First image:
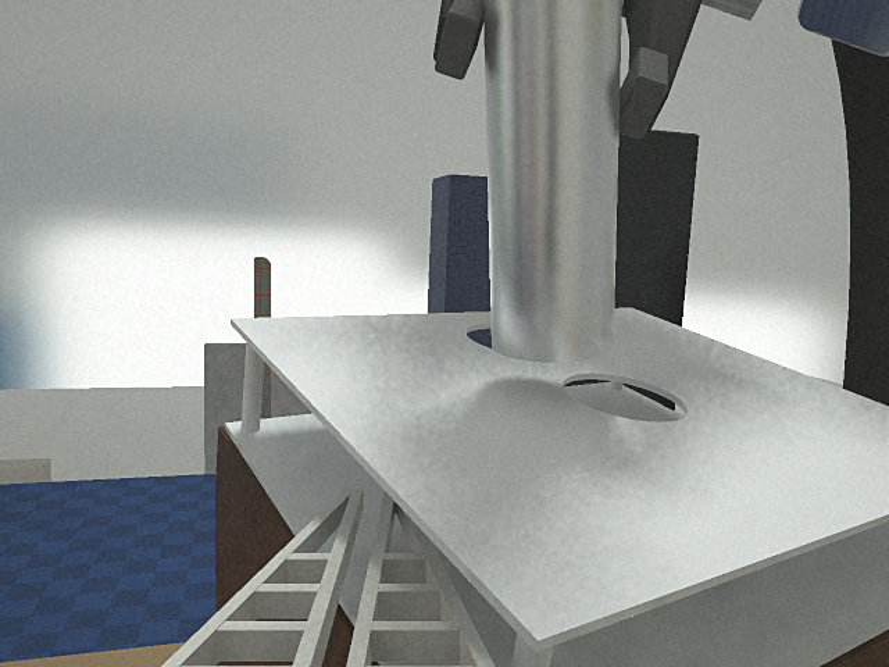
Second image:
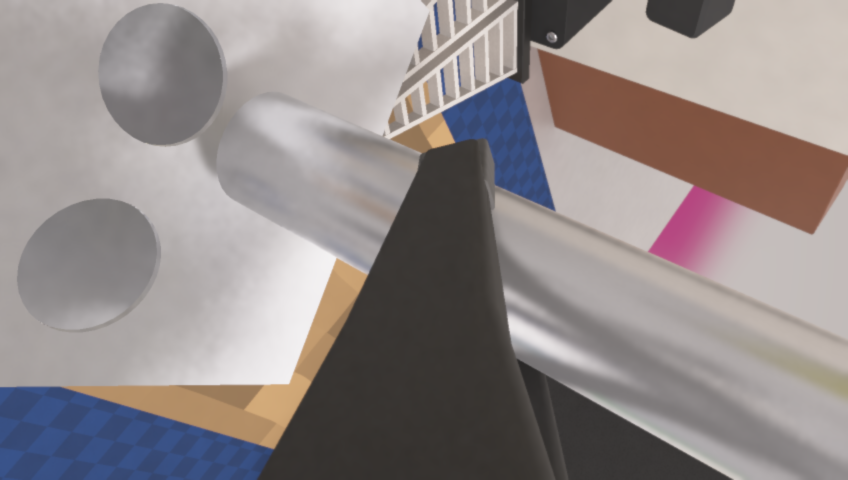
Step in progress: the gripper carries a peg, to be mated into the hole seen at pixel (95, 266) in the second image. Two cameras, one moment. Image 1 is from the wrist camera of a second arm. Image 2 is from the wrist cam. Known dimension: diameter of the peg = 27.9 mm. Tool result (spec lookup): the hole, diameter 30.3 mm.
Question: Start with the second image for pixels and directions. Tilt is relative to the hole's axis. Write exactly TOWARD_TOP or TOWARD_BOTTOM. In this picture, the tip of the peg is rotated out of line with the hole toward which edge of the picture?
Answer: TOWARD_TOP

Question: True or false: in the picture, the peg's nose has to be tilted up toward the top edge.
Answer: False

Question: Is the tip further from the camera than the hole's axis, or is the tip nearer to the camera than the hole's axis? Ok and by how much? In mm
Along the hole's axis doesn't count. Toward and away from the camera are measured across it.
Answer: Further, 17 mm

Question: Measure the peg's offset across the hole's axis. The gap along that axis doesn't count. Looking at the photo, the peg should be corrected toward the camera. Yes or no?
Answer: Yes

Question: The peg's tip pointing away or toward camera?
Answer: toward

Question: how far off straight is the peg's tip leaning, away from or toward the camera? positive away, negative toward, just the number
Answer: -9°
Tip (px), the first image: (551, 343)
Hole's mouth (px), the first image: (516, 339)
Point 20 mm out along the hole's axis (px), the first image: (528, 273)
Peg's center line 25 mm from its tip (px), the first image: (551, 236)
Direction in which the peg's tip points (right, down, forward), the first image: [0.04, 0.96, 0.27]
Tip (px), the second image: (264, 149)
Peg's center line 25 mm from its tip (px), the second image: (345, 189)
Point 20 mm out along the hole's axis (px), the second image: (148, 297)
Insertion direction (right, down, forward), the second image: [-0.80, -0.29, 0.52]
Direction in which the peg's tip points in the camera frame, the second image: [-0.82, -0.41, 0.39]
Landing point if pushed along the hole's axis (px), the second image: (231, 138)
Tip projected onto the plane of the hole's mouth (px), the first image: (542, 392)
